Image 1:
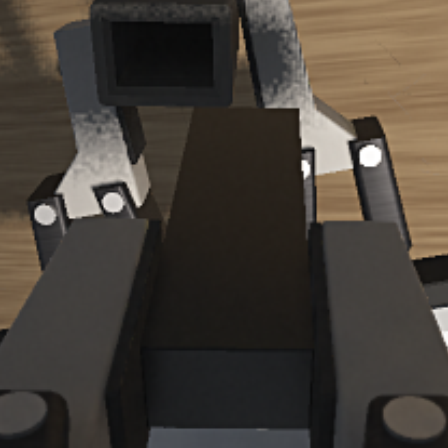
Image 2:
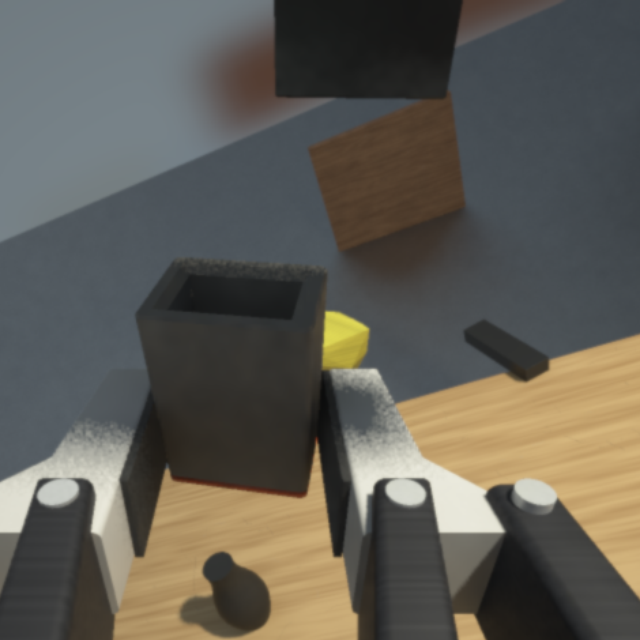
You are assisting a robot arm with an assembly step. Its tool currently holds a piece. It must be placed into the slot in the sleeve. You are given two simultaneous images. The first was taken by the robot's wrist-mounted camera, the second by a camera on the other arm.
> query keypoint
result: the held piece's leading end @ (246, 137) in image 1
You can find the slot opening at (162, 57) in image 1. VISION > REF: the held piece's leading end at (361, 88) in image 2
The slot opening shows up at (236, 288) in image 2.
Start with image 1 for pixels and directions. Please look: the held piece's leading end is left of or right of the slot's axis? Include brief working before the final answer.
Tip at (246, 137), slot at (162, 57)
Gap along the axis ≈ 26.3 mm
Pushed straight in, it lands at (250, 80)
Its miss has a component of 91.2 px right
Scale that way ≈ 5.49 px/mm
Offset = 91.2 / 5.49 = 16.6 mm
So: Right

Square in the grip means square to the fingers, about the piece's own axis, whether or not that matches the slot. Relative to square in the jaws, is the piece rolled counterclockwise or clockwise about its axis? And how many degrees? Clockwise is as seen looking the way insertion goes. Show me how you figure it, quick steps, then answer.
Across its tip, its midline runs from (195, 136) to (298, 138)
Square in the fingers, that would run from (195, 136) to (298, 138)
So it's rolled about 0°
So: 0°

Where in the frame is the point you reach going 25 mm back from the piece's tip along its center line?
(241, 212)

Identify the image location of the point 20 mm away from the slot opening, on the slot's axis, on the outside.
(148, 96)

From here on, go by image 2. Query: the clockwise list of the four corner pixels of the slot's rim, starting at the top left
(188, 266), (303, 274), (290, 314), (163, 304)

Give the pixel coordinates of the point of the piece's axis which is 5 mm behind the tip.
(366, 28)

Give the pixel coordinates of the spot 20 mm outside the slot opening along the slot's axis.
(225, 140)

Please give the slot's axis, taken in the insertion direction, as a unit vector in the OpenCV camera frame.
[0.03, 0.74, 0.67]

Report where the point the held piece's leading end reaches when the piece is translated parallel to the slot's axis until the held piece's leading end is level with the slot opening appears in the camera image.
(343, 311)

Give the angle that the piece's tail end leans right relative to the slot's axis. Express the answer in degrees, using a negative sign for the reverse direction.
0
